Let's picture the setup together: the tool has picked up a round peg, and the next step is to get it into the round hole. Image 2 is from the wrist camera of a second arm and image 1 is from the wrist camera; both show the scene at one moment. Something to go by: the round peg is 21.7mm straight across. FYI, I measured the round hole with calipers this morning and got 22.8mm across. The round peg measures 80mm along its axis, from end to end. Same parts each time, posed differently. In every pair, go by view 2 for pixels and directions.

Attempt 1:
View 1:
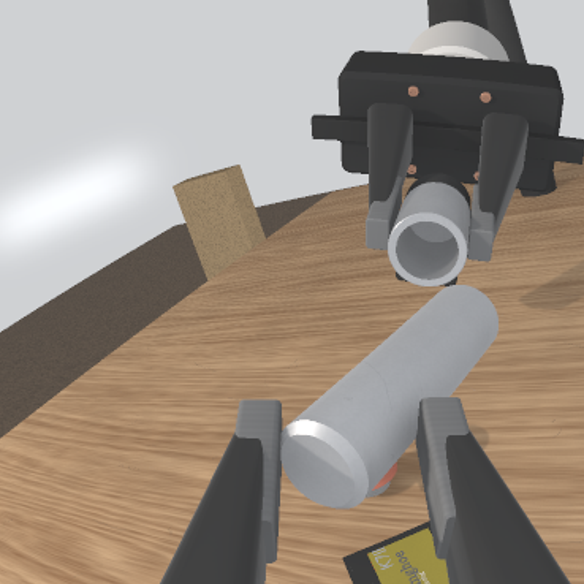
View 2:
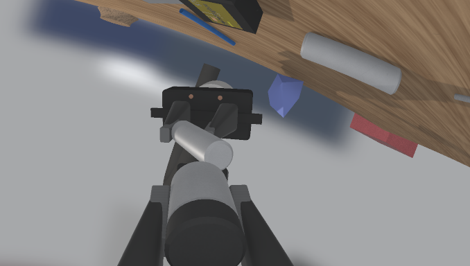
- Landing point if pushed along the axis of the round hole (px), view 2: (230, 186)
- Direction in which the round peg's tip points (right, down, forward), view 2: [0.33, 0.26, -0.91]
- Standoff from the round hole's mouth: 44 mm

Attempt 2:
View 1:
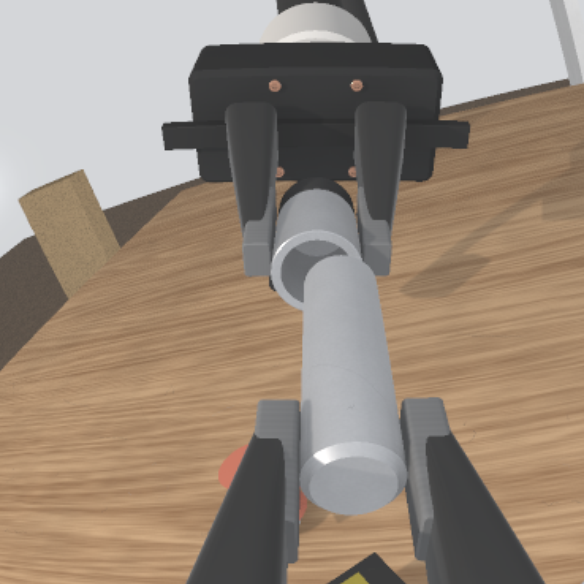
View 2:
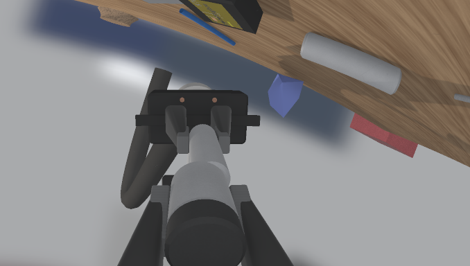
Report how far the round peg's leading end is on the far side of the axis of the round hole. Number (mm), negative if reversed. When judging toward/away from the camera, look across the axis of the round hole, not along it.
1
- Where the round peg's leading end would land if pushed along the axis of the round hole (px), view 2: (212, 187)
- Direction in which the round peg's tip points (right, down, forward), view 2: [0.00, 0.34, -0.94]
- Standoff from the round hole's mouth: 8 mm

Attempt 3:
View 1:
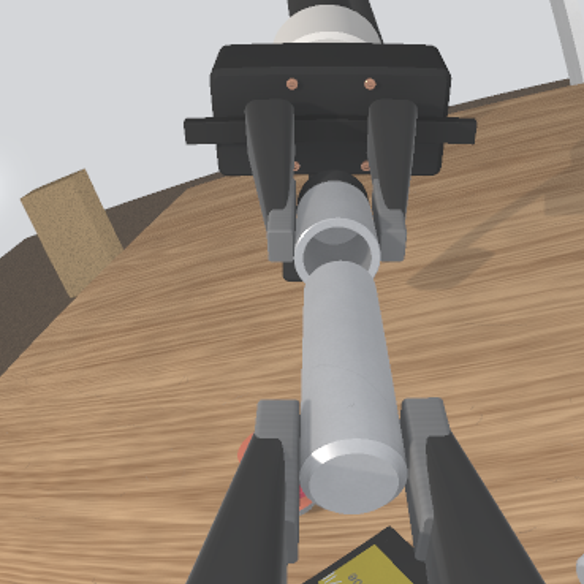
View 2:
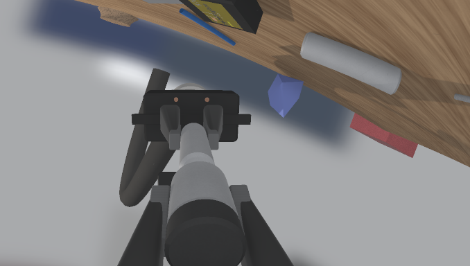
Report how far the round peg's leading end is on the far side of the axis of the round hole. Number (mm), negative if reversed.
0
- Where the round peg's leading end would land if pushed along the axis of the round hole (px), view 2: (199, 187)
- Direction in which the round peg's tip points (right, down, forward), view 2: [0.00, 0.30, -0.95]
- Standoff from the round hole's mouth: 22 mm

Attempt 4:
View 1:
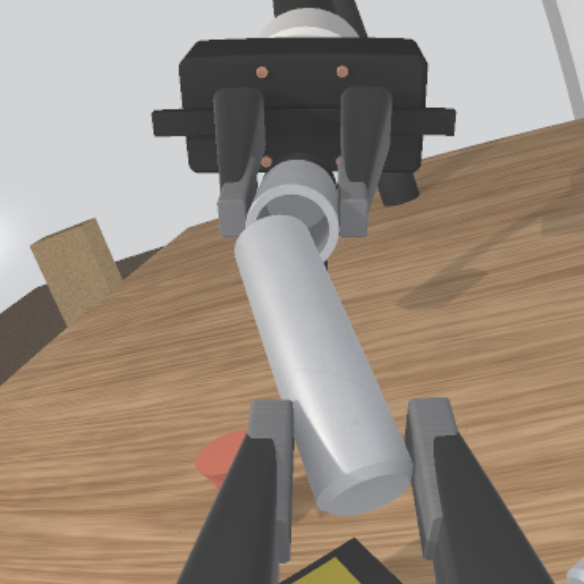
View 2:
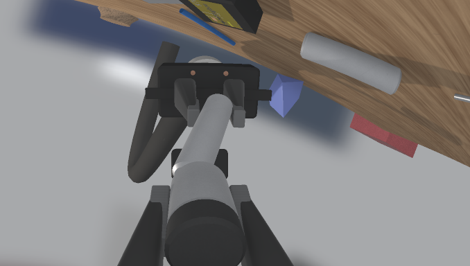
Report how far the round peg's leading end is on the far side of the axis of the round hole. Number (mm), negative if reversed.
2
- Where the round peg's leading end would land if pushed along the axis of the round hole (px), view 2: (189, 191)
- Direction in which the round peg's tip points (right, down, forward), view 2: [-0.31, 0.63, -0.71]
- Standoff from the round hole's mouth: 17 mm
